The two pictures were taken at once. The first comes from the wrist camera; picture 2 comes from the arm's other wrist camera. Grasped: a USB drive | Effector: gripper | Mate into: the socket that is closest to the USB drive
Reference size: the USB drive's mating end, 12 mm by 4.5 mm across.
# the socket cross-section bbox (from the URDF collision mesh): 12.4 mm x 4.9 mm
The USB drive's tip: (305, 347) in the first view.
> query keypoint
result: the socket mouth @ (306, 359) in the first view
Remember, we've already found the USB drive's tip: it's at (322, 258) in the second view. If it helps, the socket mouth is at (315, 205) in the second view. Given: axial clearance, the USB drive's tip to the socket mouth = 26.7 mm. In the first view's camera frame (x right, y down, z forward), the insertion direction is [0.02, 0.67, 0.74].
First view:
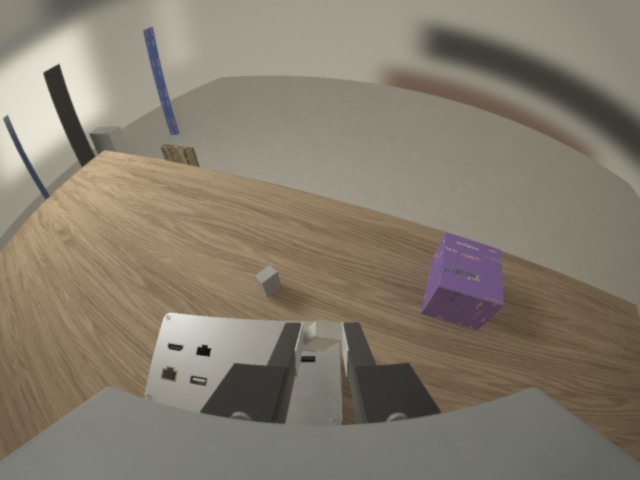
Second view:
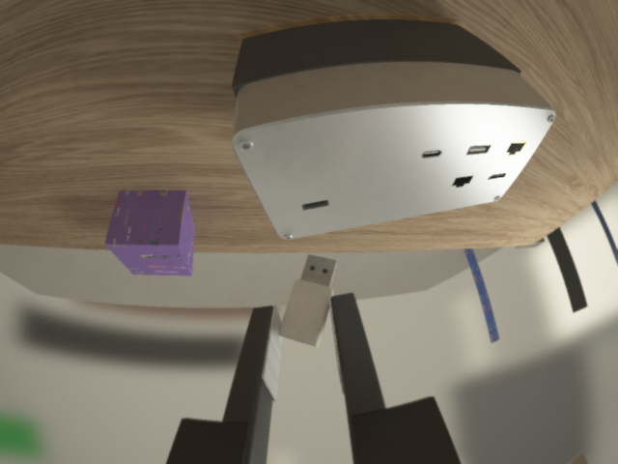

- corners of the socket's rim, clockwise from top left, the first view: (298, 355), (315, 356), (315, 362), (297, 362)
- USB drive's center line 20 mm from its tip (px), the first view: (318, 338)
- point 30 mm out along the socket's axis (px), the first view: (303, 346)
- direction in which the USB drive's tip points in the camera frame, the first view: [-0.39, 0.59, 0.71]
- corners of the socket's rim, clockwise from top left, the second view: (301, 204), (328, 199), (328, 205), (303, 210)
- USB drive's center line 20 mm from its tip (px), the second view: (309, 305)
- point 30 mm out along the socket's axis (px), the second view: (326, 265)
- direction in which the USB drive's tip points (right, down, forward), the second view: [0.28, -0.86, 0.43]
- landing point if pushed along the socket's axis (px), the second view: (313, 205)
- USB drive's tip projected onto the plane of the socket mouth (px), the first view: (308, 359)

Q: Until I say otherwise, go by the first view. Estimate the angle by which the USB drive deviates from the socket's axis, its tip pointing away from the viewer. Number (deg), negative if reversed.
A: 8

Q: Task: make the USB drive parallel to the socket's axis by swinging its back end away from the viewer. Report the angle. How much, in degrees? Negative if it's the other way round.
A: 8

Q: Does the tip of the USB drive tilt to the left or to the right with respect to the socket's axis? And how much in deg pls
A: left, 23°

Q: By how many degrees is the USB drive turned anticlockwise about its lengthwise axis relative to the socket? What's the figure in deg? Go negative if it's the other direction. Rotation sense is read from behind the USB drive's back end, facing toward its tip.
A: 0

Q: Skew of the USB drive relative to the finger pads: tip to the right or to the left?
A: left
